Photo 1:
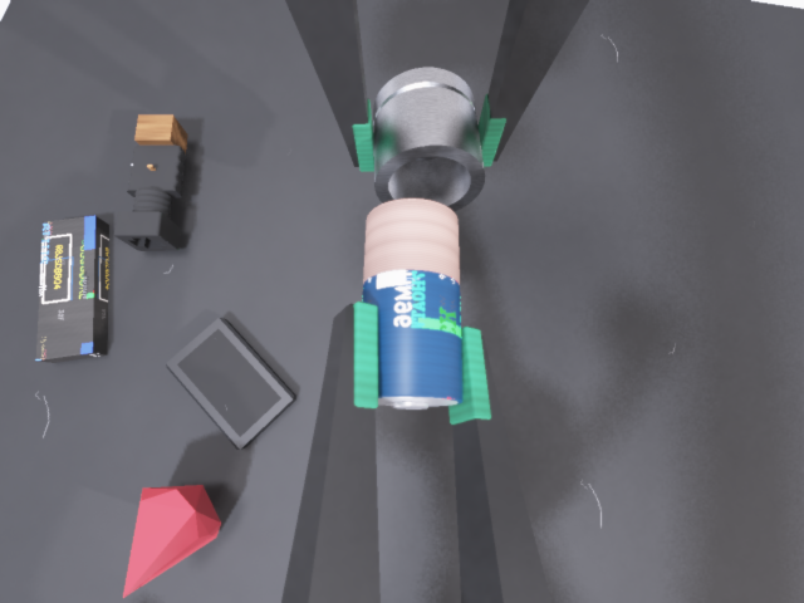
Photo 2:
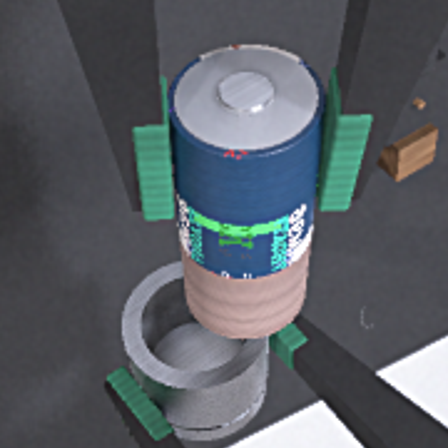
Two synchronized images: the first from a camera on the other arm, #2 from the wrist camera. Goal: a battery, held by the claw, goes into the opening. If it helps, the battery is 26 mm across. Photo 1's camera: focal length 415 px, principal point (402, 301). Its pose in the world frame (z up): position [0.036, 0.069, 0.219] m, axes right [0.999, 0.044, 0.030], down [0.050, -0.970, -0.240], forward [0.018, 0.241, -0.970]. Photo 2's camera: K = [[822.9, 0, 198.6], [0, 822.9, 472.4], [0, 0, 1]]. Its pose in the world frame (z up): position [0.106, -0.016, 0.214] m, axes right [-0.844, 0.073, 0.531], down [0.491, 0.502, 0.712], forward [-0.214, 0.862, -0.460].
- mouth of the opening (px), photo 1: (429, 185)
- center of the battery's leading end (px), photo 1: (412, 222)
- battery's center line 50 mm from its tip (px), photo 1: (409, 402)
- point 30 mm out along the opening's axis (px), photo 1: (436, 266)
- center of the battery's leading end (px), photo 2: (245, 290)
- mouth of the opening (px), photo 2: (195, 322)
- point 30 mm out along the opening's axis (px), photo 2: (187, 249)
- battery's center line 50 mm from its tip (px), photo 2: (245, 97)
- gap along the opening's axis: 22 mm
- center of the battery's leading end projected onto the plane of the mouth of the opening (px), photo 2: (245, 339)
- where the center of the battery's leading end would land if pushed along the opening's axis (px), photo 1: (408, 162)

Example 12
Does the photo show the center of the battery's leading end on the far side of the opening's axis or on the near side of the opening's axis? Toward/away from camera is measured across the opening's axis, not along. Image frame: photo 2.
near side

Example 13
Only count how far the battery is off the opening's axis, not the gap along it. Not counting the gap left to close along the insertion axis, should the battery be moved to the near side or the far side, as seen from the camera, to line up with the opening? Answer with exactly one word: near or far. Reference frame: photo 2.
far

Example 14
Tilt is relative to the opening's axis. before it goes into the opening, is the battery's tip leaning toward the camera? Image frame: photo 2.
yes

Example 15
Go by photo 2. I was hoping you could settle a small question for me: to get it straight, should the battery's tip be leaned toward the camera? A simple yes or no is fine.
No

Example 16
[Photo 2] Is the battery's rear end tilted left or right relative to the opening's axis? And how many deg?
right, 0.5°
